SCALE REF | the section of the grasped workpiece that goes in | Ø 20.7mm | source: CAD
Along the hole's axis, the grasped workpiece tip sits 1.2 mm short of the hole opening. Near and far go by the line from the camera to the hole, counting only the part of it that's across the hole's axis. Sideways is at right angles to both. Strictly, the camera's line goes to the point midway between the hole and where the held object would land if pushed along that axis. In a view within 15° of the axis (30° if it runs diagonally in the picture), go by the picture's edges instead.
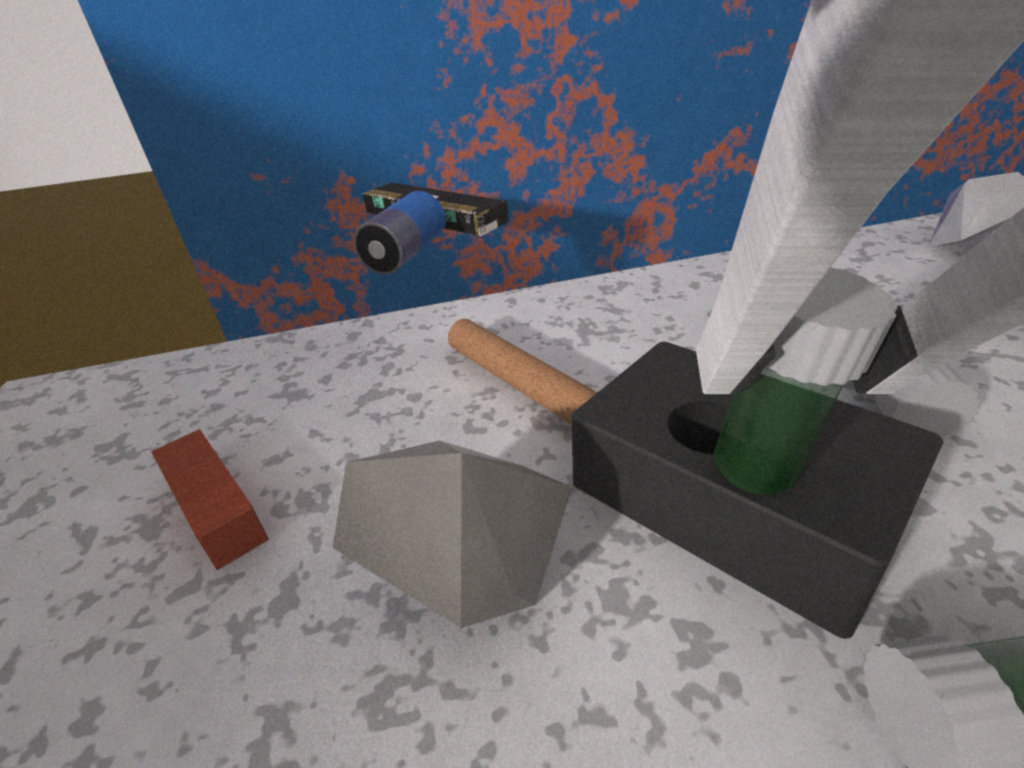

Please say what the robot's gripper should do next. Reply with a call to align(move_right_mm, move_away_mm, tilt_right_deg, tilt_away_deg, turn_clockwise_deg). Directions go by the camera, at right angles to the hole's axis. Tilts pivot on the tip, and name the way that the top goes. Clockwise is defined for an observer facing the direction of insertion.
align(-13.0, 14.2, -6, 2, 0)
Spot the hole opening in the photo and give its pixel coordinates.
x=709, y=426
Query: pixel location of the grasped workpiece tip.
x=753, y=466
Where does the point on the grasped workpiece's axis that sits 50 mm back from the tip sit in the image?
x=821, y=304
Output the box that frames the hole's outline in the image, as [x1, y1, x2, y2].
[667, 401, 754, 455]
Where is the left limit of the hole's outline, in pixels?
x=668, y=418
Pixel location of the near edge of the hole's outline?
x=703, y=453
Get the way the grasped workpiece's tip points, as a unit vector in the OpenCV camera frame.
[0.00, 0.76, 0.65]
